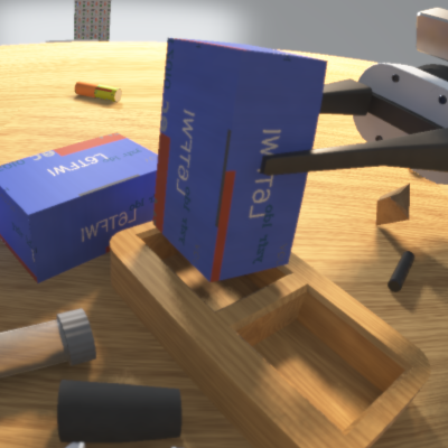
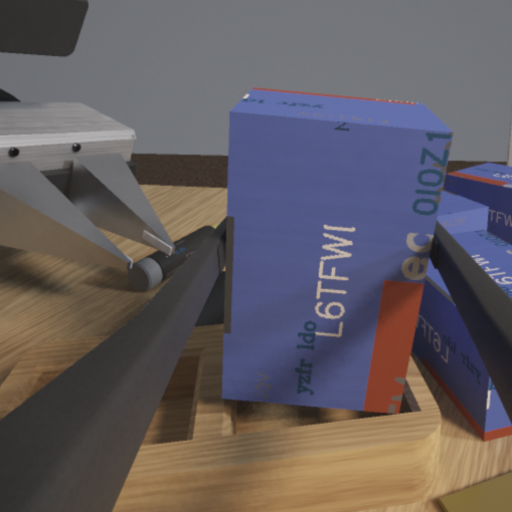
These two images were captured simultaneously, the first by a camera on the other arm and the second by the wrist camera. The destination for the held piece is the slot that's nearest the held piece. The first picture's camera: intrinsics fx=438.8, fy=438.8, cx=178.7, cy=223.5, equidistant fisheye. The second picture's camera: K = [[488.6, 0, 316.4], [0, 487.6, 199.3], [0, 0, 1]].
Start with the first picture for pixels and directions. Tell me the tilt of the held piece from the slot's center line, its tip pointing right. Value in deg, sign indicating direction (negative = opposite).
1

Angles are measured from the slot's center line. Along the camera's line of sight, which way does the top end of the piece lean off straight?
Away from the camera

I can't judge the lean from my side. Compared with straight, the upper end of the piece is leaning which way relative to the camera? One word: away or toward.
away

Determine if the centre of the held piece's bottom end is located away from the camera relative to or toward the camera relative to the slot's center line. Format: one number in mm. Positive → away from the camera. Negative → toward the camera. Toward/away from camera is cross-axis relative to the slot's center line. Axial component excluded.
0.5

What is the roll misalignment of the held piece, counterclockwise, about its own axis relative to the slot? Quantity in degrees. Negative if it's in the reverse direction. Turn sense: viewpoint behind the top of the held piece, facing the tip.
-9
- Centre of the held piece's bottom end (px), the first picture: (217, 243)
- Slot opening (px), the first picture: (212, 253)
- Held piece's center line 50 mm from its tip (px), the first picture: (233, 131)
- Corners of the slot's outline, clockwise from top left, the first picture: (140, 235), (210, 212), (287, 272), (215, 308)
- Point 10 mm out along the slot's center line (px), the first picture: (215, 235)
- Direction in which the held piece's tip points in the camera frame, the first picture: [-0.09, 0.90, 0.43]
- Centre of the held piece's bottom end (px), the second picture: (312, 362)
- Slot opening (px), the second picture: (314, 374)
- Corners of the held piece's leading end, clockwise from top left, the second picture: (243, 320), (384, 332), (398, 414), (221, 398)
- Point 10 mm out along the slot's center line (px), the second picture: (313, 348)
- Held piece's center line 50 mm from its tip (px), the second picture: (327, 222)
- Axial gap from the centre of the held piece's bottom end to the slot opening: 5.6 mm
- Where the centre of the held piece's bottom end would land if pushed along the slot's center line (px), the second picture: (313, 376)
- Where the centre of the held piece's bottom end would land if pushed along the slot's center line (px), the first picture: (215, 253)

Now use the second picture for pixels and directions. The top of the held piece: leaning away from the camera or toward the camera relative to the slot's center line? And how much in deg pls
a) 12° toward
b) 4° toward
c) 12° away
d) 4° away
b
